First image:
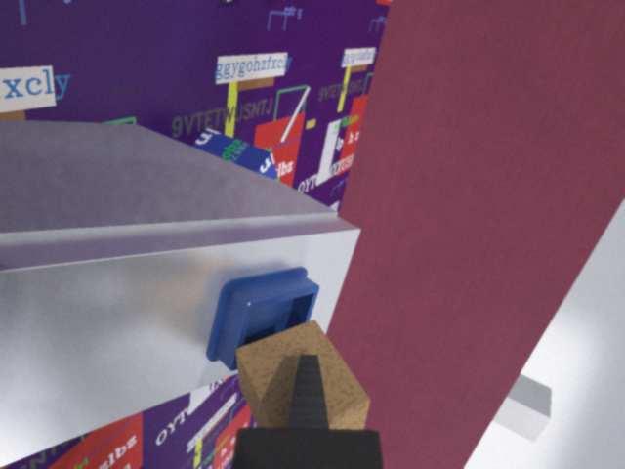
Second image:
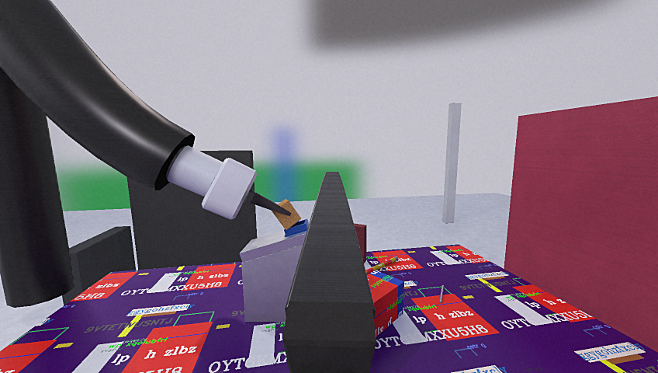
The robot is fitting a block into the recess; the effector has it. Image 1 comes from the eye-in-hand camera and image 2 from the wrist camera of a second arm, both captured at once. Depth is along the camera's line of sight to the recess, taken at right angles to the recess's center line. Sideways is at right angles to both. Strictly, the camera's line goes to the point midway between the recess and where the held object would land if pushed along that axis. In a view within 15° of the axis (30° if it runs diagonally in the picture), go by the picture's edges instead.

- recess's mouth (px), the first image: [278, 326]
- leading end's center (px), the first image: [275, 350]
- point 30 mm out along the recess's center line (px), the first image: [356, 391]
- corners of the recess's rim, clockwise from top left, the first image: [252, 309], [314, 292], [299, 341], [237, 364]
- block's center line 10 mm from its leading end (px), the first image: [291, 378]
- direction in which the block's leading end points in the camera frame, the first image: [-0.46, -0.55, 0.70]
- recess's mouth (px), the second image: [295, 224]
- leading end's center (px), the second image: [292, 223]
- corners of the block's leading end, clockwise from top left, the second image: [284, 227], [298, 217], [300, 219], [286, 230]
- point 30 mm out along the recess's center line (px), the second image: [288, 202]
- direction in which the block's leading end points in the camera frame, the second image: [0.52, 0.81, 0.26]
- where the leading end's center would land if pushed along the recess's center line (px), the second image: [293, 225]
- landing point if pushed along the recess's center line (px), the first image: [267, 343]
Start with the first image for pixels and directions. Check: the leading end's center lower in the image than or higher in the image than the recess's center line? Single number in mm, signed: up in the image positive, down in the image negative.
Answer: -5.5
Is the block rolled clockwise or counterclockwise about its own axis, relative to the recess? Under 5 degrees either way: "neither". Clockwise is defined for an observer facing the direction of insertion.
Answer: counterclockwise
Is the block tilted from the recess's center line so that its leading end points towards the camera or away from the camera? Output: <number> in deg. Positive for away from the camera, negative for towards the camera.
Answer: 6
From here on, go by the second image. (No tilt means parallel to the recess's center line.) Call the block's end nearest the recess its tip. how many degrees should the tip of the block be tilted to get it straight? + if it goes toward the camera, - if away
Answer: +5°
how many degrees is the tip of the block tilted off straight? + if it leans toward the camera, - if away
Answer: -5°
